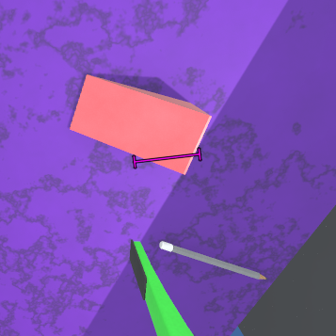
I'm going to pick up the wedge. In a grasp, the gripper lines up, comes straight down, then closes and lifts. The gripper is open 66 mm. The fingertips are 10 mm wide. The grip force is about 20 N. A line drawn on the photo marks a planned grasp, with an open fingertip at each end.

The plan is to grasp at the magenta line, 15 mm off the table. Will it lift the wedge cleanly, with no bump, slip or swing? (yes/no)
no
